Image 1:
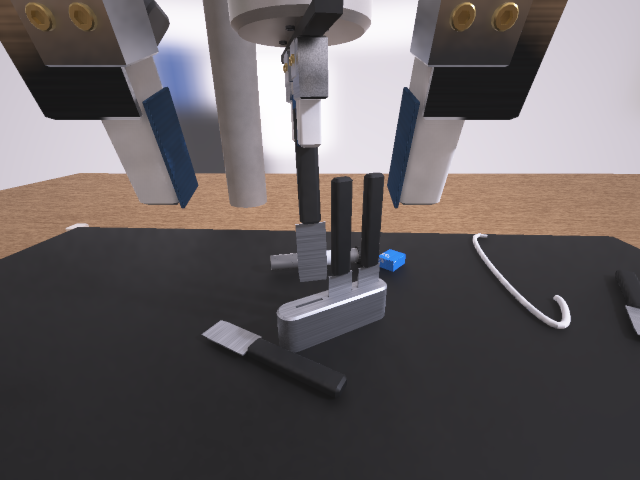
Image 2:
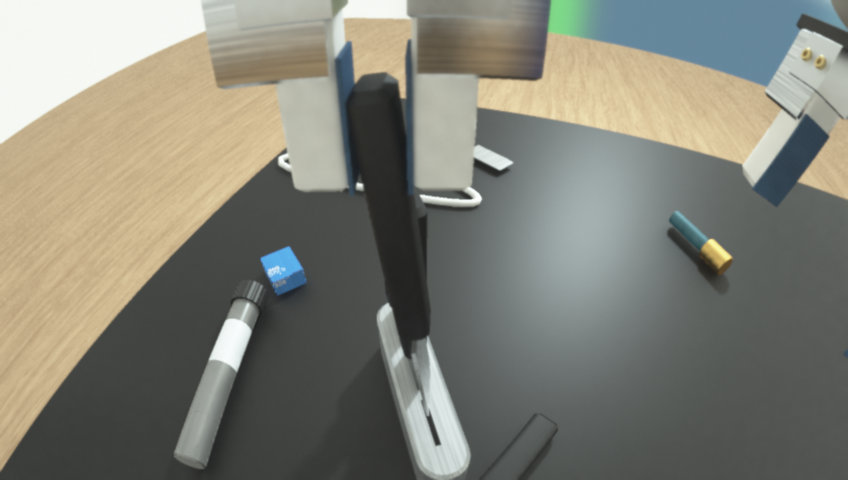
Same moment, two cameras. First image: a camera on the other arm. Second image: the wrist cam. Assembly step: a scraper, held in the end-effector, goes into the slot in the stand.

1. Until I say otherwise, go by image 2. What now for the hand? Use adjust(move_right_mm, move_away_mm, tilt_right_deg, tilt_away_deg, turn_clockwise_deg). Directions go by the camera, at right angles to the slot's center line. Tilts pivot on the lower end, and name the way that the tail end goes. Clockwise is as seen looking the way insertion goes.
adjust(1.0, -3.8, 6, 0, -18)

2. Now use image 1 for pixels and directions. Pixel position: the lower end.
(313, 280)

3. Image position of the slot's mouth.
(309, 303)

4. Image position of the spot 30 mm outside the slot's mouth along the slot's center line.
(308, 268)

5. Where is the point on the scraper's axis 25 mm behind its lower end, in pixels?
(311, 248)

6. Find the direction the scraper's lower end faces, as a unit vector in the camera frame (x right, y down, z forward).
[0.04, 0.95, 0.30]

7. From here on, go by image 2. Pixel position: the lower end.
(428, 393)

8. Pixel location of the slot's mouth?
(430, 422)

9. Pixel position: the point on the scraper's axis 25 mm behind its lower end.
(422, 358)

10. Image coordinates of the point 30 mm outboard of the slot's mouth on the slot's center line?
(431, 387)

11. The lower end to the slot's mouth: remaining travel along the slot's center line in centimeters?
1.87 cm

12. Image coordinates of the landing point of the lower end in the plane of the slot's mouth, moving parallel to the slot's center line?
(428, 414)

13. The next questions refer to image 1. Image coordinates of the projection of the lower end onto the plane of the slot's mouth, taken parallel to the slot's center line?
(314, 301)

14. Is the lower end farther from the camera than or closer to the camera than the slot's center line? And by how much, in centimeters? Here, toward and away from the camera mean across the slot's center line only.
0.15 cm farther

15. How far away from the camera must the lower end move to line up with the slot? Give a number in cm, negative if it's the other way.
-0.15
